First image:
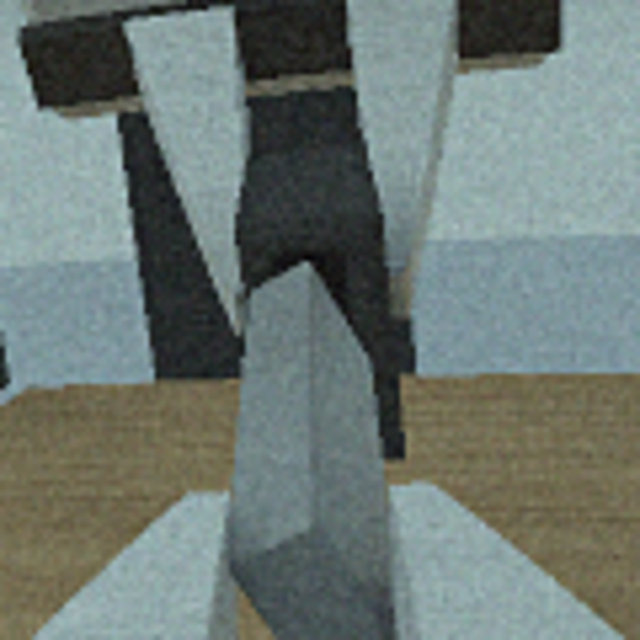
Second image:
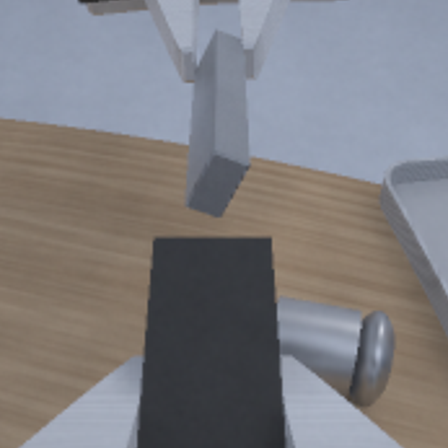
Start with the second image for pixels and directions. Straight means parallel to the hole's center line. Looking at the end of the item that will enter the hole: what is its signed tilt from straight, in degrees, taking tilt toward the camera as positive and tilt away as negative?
3°
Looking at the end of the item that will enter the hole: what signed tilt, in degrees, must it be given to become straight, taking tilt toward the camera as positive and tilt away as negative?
-3°
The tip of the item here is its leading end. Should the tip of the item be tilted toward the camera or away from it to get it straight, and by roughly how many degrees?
Away from the camera, 3°
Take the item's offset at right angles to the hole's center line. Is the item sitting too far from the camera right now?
No
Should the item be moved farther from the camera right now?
Yes
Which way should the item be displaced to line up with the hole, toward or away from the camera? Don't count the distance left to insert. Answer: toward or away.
away
